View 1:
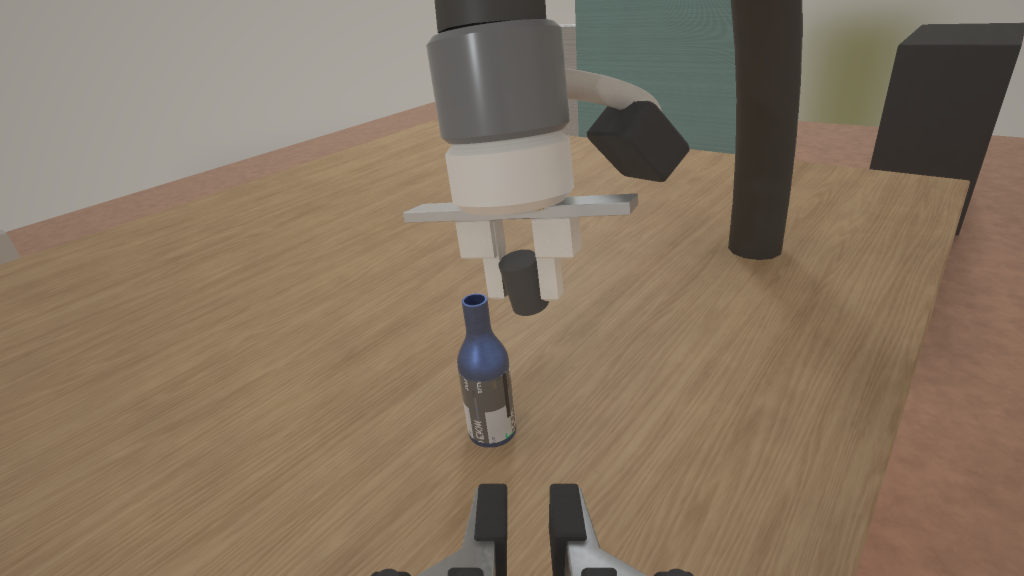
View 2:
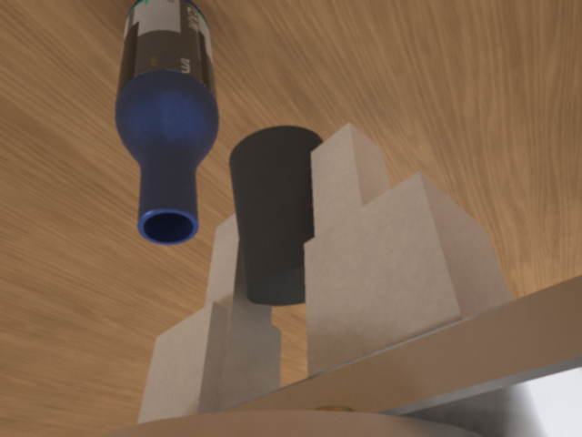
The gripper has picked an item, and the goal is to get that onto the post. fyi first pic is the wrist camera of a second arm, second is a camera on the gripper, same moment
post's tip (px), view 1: x=474, y=299
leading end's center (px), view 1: x=530, y=304
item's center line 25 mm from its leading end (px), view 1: x=519, y=266
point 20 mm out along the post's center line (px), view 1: x=470, y=269
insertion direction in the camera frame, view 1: [0.09, 0.87, 0.49]
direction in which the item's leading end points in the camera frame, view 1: [0.26, 0.80, 0.54]
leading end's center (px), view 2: x=277, y=157
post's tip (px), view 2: x=168, y=228
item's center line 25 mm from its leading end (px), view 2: x=299, y=266
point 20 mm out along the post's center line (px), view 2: x=168, y=297
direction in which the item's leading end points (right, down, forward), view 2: [-0.18, -0.87, 0.46]
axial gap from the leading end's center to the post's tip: 4.3 mm
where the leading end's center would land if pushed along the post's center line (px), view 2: x=274, y=143
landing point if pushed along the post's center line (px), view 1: x=531, y=311

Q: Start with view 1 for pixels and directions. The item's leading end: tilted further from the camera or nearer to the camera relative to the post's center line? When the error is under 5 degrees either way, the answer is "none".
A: none

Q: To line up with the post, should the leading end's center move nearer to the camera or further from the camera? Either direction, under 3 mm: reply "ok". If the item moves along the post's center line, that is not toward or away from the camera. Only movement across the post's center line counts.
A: further

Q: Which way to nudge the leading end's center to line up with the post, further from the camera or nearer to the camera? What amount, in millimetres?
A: further, 19.2 mm
